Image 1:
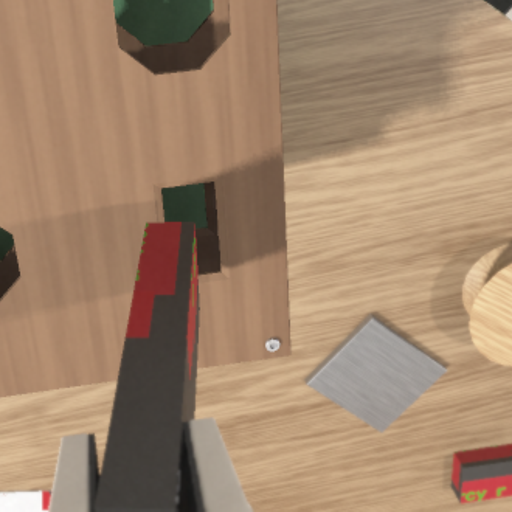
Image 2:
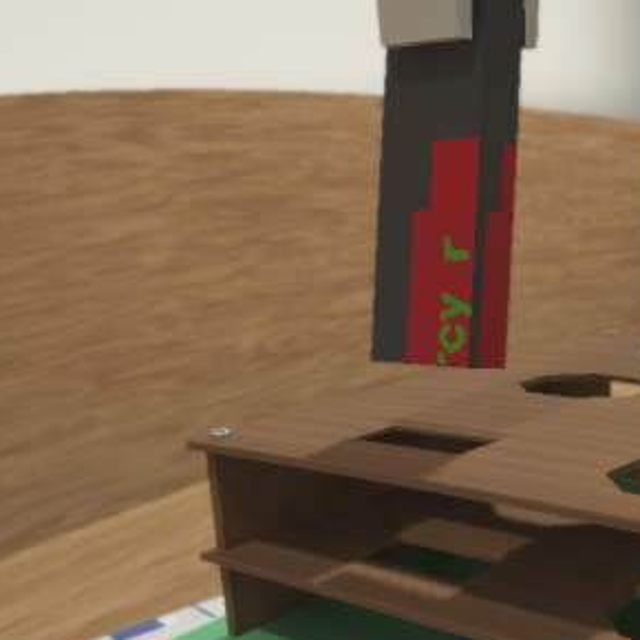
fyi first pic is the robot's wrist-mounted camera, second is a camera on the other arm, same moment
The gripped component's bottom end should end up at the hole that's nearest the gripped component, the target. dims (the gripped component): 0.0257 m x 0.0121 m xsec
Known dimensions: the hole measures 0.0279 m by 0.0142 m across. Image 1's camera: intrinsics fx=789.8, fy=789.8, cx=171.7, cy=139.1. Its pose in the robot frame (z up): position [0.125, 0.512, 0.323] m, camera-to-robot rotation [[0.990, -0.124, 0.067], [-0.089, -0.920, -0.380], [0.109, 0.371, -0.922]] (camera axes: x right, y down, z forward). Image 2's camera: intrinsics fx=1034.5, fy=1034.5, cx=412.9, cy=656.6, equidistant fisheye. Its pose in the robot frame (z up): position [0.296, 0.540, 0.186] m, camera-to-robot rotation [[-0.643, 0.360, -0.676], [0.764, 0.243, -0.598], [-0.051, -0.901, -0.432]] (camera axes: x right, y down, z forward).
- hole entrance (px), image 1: (192, 233)
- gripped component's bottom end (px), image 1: (173, 266)
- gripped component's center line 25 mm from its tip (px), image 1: (167, 327)
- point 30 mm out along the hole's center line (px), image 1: (209, 294)
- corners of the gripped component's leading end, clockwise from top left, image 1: (146, 222), (195, 220), (199, 308), (153, 308)
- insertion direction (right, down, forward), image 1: [-0.11, -0.37, 0.92]
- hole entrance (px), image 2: (423, 435)
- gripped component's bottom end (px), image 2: (436, 364)
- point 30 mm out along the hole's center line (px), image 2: (416, 287)
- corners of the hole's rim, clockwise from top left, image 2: (349, 435), (394, 421), (500, 436), (456, 451)
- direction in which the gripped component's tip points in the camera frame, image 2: [-0.05, 0.95, 0.30]
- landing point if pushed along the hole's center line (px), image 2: (439, 427)
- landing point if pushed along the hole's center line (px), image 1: (168, 240)
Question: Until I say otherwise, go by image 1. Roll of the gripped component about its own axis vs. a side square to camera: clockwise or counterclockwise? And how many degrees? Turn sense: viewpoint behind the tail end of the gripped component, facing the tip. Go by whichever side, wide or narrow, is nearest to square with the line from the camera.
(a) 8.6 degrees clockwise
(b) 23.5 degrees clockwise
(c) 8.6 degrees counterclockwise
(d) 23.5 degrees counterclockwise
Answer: c
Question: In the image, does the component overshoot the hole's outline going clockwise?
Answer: Yes.
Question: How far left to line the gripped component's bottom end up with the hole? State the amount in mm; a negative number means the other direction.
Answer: -7
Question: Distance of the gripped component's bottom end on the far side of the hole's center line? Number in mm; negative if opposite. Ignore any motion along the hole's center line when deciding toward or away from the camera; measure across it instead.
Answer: 0
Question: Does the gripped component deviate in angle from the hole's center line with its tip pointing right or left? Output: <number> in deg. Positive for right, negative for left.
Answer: 9.8
